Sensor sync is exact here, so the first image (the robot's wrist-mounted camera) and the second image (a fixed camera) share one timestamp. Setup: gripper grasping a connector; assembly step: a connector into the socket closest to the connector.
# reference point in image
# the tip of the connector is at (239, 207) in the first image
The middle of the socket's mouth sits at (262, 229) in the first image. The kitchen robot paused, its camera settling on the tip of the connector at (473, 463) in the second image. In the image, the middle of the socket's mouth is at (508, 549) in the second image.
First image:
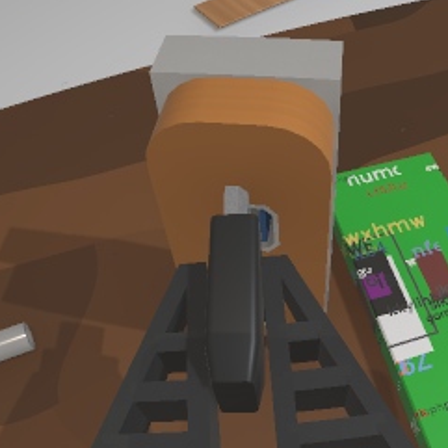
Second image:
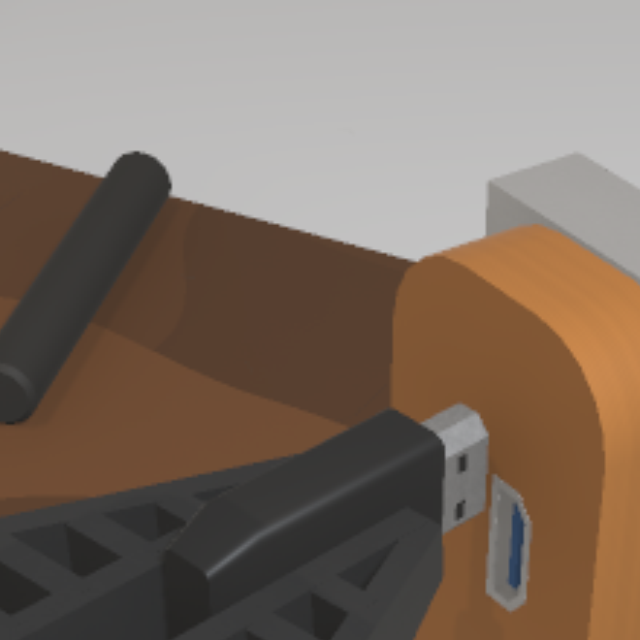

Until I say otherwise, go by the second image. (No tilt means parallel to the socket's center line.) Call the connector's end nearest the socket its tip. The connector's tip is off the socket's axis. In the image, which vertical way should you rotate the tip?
Down

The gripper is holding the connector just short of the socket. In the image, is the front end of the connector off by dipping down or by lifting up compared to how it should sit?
up

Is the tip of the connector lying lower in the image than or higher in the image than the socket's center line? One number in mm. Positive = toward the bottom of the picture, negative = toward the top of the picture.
-10.3

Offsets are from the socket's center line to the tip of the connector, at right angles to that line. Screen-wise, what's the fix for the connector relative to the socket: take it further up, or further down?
Take it further down on the screen.

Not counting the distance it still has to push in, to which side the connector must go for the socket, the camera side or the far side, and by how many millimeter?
To the far side, 3.9 mm.

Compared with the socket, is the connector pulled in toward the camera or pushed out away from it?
Pulled in

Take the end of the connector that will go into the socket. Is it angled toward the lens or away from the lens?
Away from the lens

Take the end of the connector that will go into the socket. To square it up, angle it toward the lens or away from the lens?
Toward the lens
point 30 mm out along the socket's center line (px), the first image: (241, 352)
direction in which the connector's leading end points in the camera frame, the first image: [-0.01, -0.73, 0.69]
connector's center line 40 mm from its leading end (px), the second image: (197, 615)
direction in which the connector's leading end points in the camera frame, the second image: [0.69, -0.44, 0.58]
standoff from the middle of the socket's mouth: 2.6 mm
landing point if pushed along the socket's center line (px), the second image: (491, 456)
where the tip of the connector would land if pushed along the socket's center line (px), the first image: (241, 197)

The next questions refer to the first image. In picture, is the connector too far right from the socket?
No

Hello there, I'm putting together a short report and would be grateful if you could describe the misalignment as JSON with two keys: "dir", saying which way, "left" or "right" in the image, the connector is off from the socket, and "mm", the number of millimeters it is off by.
{"dir": "left", "mm": 5.8}
